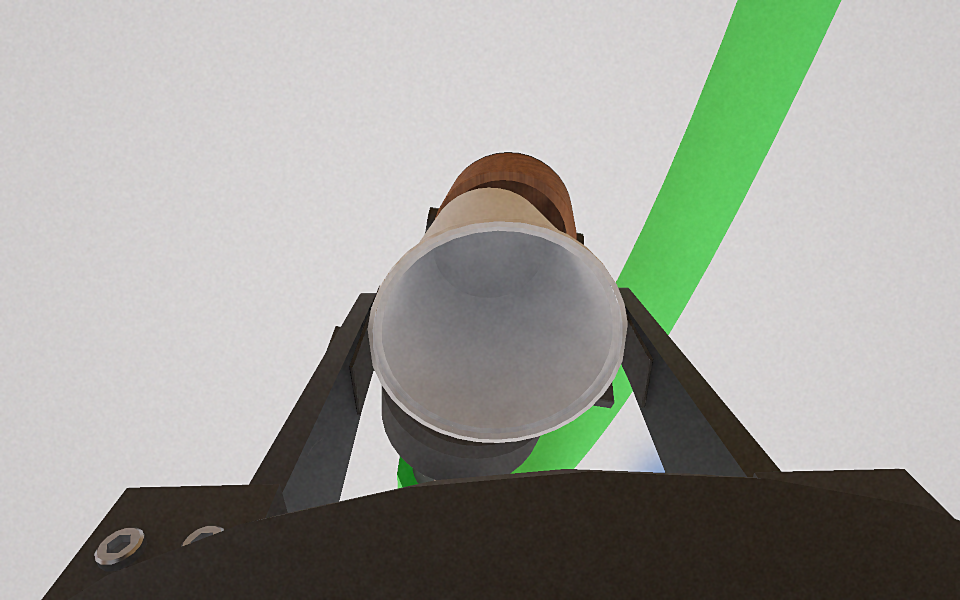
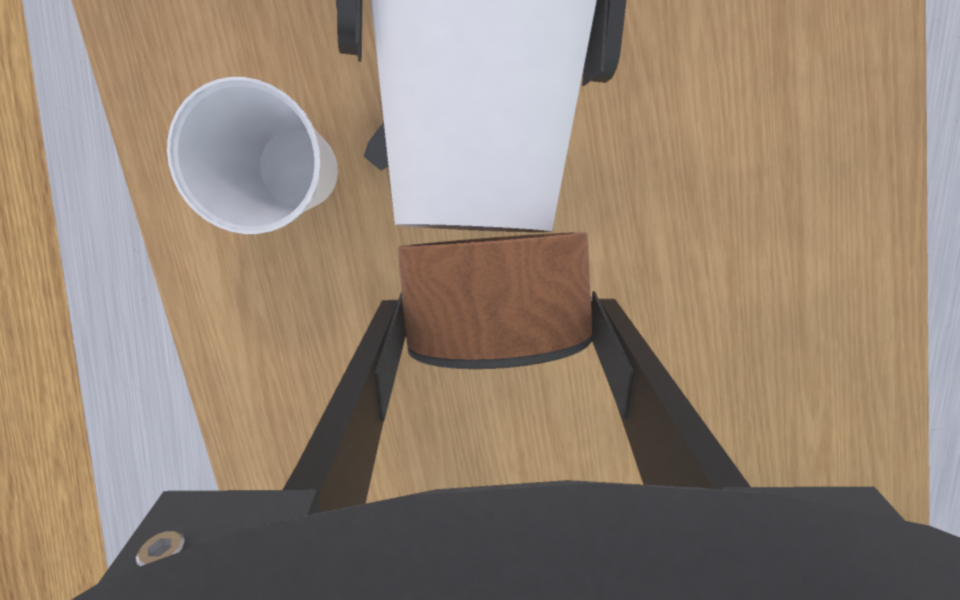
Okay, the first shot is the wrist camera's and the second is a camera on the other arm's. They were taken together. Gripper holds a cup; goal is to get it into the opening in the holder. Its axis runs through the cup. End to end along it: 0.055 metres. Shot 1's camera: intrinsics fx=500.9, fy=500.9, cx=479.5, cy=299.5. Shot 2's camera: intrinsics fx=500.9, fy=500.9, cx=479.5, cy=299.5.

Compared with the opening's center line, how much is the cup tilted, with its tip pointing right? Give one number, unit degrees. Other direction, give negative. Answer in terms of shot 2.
-7
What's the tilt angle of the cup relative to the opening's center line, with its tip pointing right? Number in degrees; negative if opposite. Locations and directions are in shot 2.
-7
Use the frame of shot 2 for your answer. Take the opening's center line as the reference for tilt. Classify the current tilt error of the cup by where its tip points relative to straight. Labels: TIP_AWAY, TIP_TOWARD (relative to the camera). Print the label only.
TIP_TOWARD
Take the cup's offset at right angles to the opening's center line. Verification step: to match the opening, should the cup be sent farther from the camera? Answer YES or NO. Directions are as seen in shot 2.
YES
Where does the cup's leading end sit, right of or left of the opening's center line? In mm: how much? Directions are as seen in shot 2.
left, 4.1 mm
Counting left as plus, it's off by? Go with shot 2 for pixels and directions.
4.1 mm
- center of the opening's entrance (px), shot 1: (503, 242)
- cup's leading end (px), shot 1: (489, 246)
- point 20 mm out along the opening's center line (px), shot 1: (498, 269)
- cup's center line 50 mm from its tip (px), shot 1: (496, 332)
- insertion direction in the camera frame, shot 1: [0.11, -0.47, 0.88]
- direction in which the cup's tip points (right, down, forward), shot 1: [-0.02, -0.46, 0.89]
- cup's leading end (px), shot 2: (473, 228)
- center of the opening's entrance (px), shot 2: (491, 239)
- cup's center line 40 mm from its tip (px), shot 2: (481, 47)
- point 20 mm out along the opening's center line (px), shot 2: (485, 151)
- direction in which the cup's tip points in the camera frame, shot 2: [-0.04, 0.99, 0.11]
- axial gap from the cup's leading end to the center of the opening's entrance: 2.8 mm
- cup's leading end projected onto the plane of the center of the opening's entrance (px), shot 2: (474, 240)
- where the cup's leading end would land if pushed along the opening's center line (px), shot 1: (489, 243)
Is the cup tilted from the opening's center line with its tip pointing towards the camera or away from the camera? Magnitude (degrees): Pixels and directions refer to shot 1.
away, 2°
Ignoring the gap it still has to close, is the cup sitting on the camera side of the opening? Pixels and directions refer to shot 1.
No
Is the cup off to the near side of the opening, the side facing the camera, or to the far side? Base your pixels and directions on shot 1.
far
